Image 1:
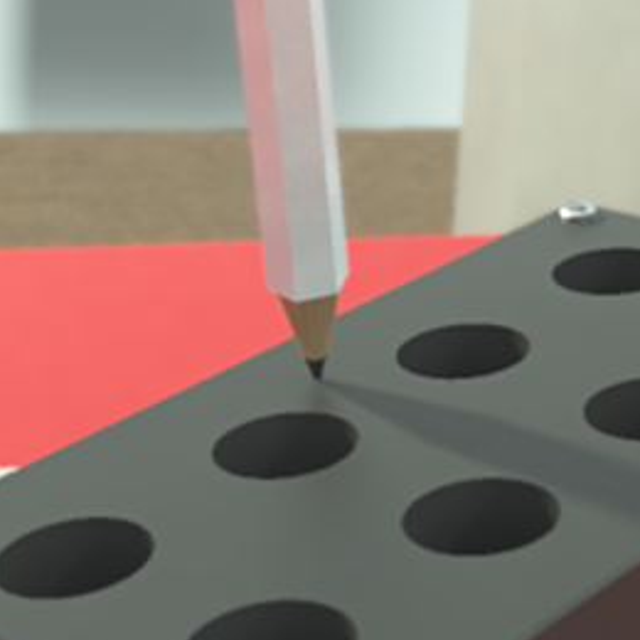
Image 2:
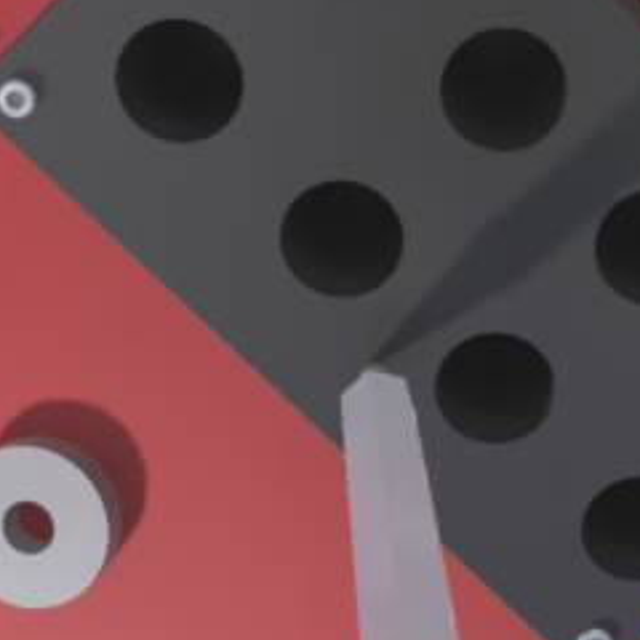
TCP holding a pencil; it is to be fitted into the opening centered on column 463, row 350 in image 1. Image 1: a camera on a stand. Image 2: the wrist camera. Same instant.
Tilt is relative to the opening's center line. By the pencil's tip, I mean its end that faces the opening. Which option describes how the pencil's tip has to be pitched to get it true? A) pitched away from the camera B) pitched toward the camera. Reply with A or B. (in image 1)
B

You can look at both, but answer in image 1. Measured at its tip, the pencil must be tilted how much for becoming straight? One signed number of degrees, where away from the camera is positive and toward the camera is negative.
-8°

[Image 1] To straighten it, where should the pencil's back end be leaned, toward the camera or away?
It should be leaned away from the camera.

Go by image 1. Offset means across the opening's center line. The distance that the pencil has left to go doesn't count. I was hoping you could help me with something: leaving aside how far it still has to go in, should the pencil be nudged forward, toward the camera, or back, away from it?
back

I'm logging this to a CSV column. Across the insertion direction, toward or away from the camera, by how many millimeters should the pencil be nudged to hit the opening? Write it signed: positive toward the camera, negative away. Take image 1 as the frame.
-3.6

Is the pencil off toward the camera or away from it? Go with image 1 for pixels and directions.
toward

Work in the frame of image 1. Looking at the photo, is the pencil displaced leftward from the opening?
Yes
